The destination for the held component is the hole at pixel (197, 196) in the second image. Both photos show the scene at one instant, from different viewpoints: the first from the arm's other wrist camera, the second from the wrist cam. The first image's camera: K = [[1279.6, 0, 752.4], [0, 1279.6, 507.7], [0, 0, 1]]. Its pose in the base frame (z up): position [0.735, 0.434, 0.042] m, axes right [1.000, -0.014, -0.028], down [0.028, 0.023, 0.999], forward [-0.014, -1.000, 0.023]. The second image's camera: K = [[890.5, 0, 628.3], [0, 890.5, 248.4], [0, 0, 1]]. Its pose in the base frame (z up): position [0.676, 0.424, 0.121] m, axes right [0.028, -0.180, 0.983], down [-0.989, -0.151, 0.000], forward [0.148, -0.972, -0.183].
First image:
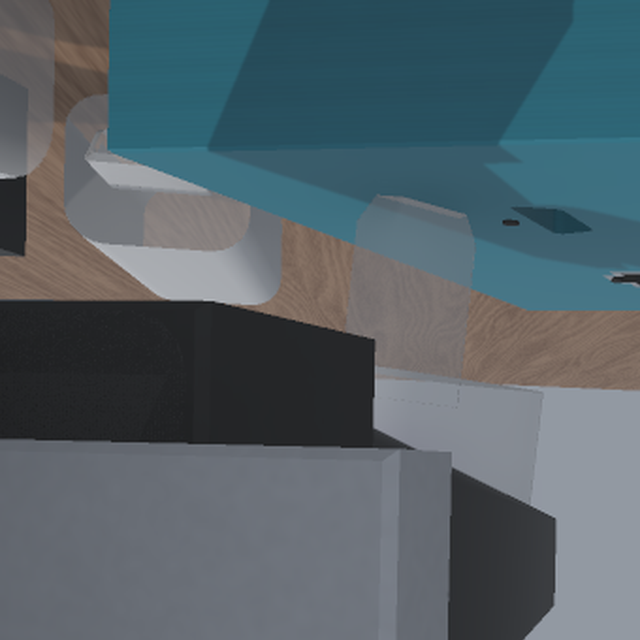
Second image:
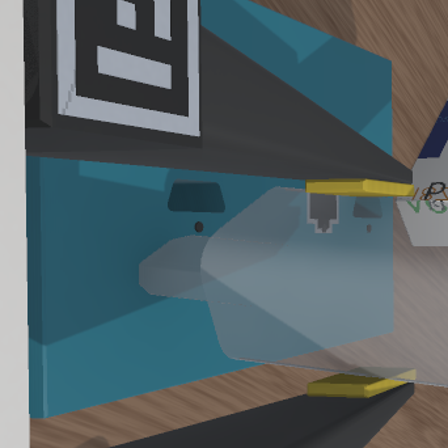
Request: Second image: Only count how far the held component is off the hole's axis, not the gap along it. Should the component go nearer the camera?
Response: No
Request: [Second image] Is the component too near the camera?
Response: Yes
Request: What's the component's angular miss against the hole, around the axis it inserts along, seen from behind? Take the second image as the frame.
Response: 28.0 degrees counterclockwise
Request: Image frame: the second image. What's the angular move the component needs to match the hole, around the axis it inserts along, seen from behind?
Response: 28.0 degrees clockwise
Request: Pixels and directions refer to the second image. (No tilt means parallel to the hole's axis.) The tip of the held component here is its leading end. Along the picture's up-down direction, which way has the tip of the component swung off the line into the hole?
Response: Upward
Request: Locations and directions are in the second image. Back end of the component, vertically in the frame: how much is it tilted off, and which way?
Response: 5.5°, down
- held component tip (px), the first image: x=426, y=206
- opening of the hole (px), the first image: x=555, y=220
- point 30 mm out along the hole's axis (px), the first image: x=549, y=467
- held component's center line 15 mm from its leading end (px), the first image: x=412, y=337
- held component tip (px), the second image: x=158, y=259
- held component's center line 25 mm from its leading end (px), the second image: x=288, y=274
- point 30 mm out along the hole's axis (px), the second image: x=345, y=194
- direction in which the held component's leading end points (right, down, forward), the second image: [-0.98, -0.10, 0.18]
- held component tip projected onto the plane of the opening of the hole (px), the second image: x=155, y=259
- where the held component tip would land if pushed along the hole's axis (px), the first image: x=427, y=201
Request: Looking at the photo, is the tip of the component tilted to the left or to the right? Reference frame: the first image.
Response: To the right.
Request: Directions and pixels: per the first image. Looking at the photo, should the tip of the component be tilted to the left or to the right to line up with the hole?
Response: To the left.
